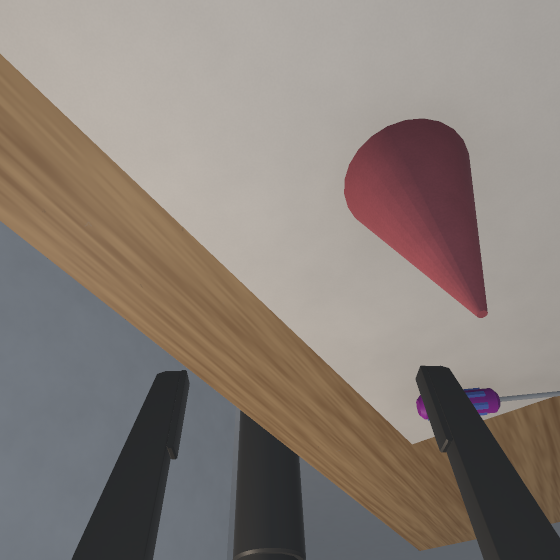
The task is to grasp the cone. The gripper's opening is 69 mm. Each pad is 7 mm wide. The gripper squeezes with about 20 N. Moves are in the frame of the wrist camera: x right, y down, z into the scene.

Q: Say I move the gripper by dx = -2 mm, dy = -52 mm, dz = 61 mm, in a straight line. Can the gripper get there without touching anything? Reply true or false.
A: false

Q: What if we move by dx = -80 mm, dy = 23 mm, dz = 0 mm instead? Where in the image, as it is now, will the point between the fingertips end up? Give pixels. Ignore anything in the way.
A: (37, 451)

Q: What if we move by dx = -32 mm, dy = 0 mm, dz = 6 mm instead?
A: (202, 370)

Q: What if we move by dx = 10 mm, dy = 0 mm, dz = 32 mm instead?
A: (323, 354)

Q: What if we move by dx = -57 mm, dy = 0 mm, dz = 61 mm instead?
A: (169, 342)

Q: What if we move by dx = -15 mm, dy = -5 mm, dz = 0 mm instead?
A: (253, 358)

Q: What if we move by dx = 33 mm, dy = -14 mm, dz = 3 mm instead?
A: (409, 328)

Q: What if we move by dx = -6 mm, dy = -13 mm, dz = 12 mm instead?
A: (284, 325)
